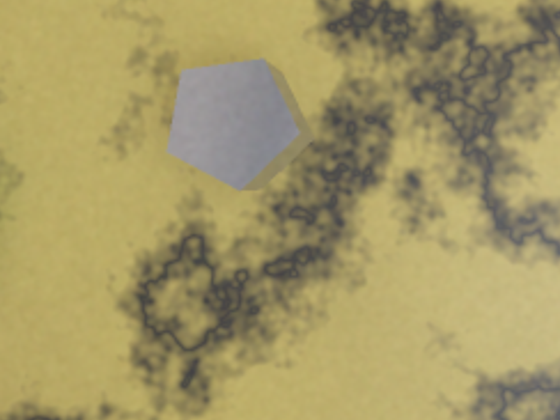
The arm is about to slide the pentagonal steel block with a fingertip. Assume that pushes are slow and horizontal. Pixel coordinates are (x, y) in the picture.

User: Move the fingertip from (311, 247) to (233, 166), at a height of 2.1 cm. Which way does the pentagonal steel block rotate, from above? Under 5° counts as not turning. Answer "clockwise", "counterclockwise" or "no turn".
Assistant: clockwise
